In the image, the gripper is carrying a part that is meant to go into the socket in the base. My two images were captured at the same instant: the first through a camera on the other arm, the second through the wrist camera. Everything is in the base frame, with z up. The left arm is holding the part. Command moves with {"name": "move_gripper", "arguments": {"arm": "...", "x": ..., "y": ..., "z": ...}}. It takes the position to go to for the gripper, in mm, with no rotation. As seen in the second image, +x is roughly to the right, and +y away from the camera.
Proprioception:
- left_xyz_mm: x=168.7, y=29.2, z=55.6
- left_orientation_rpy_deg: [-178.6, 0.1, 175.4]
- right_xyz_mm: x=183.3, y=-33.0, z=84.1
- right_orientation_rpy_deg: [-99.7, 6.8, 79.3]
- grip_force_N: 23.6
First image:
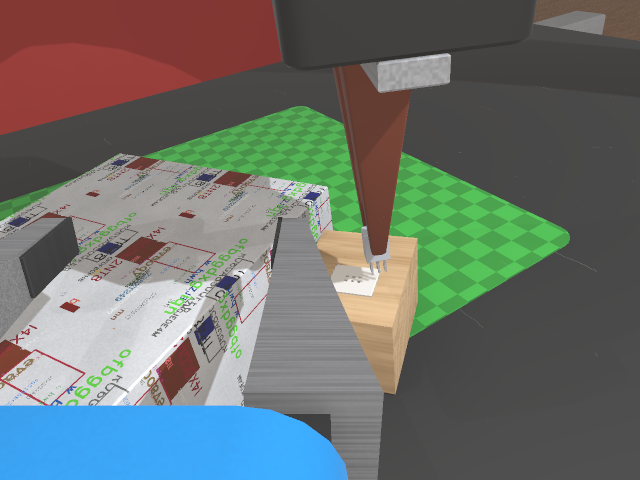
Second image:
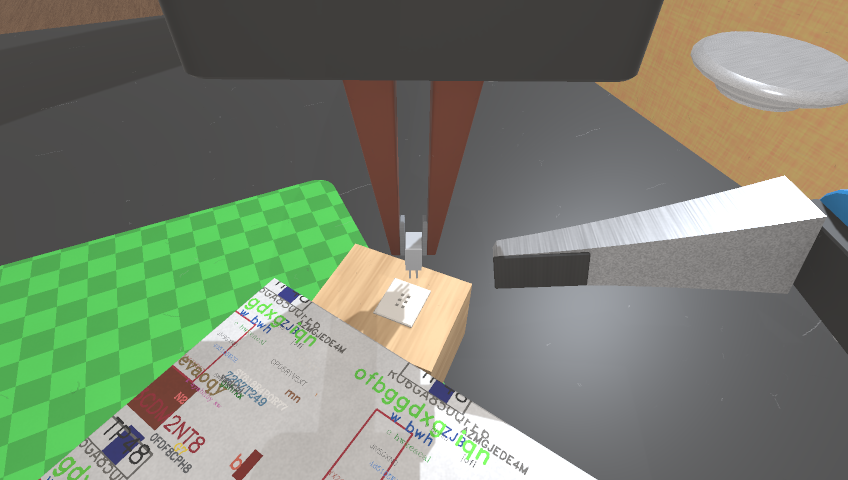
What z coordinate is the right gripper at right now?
84.1 mm
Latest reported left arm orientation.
[-178.6, 0.1, 175.4]
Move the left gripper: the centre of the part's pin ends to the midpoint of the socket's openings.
{"name": "move_gripper", "arguments": {"arm": "left", "x": 163.8, "y": 20.1, "z": 50.2}}
